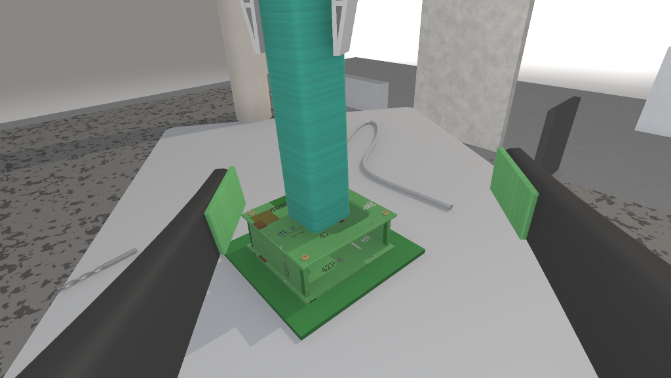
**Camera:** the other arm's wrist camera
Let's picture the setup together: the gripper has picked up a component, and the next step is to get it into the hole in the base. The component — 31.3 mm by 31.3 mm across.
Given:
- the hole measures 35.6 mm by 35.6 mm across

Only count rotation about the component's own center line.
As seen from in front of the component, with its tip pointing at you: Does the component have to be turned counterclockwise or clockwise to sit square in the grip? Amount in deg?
28.2° clockwise
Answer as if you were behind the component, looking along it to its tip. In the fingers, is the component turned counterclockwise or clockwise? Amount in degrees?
28.2° clockwise
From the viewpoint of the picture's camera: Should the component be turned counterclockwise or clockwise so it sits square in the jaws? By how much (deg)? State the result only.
28.2° counterclockwise
